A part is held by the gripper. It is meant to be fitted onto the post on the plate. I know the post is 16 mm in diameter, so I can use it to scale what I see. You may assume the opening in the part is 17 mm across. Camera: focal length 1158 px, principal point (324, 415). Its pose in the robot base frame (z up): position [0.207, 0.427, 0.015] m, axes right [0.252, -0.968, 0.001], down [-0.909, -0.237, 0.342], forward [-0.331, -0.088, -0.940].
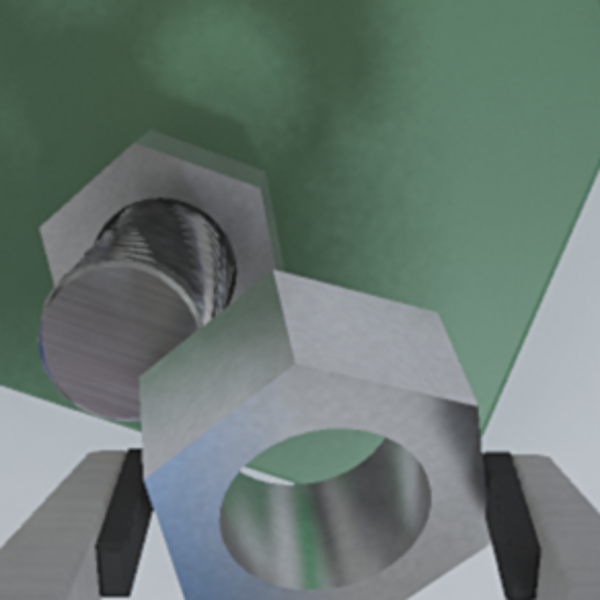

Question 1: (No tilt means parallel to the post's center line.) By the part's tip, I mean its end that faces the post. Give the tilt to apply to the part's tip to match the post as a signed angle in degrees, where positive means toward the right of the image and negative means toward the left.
+14°
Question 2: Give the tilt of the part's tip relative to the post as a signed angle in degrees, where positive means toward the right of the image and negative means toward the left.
-14°
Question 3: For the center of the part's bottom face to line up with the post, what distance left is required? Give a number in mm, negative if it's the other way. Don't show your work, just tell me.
17
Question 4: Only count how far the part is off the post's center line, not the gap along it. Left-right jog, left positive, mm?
17 mm
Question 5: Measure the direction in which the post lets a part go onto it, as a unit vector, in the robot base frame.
[0.00, 0.00, -1.00]
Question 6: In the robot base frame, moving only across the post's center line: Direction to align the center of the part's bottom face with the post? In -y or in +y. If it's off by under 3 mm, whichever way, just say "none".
+y
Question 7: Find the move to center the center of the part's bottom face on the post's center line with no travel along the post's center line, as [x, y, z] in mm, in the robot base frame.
[0.0, 17.2, 0.0]
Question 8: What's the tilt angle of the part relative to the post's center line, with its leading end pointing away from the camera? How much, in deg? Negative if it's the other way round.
-14
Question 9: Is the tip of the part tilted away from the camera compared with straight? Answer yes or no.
no
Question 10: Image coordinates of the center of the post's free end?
(121, 344)
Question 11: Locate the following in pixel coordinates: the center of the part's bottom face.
(302, 410)
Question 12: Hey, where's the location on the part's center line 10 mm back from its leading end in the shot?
(319, 484)
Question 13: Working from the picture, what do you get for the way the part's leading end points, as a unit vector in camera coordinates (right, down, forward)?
[-0.15, -0.60, 0.79]
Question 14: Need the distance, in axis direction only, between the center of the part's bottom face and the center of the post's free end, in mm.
6 mm
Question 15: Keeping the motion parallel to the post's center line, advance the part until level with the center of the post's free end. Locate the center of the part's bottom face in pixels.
(303, 389)
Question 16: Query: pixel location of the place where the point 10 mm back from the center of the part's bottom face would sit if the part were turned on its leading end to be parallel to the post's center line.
(300, 453)
